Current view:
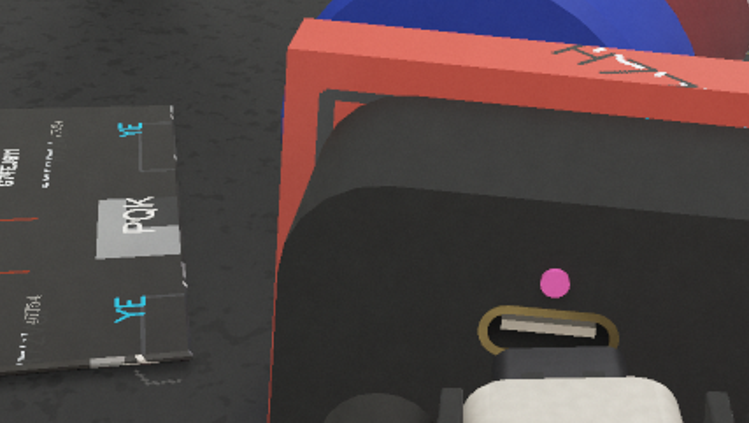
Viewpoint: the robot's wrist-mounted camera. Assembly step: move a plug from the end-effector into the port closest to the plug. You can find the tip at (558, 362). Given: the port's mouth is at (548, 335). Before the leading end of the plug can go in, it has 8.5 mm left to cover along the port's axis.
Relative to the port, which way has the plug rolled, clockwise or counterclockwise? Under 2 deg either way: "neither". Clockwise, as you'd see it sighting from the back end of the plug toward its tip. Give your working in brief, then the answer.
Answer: Across its tip, its midline runs from (492, 364) to (624, 361)
Matched to the port, that would run from (493, 359) to (623, 366)
So it's rolled about 5° counterclockwise
=> Counterclockwise
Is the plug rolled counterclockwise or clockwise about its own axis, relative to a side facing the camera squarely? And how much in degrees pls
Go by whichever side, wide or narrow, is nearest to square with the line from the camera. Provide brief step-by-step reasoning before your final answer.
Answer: Across its tip, its midline runs from (492, 364) to (624, 361)
Square to the camera, that would run from (493, 372) to (623, 353)
So it's rolled about 8° clockwise
=> 8 deg clockwise
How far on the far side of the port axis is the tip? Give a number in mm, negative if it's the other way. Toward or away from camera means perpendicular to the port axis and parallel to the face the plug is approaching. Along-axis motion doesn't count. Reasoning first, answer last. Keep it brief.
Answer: Tip at (558, 362), port at (548, 335)
Gap along the axis ≈ 8.5 mm
Pushed straight in, it lands at (556, 289)
Its miss has a component of 45.0 px to the near side
Scale that way ≈ 12.82 px/mm
Offset = 45.0 / 12.82 = 3.5 mm
=> -3.5
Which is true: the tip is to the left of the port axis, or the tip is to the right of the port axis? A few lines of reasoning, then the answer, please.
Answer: Tip at (558, 362), port at (548, 335)
Gap along the axis ≈ 8.5 mm
Pushed straight in, it lands at (556, 289)
Its miss has a component of 8.8 px right
Scale that way ≈ 14.45 px/mm
Offset = 8.8 / 14.45 = 0.6 mm
=> Right
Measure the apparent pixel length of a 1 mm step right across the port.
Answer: 14.4
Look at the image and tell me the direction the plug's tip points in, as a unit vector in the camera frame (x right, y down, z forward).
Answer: [-0.05, -0.27, 0.96]
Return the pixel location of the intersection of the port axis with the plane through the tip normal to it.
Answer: (550, 411)
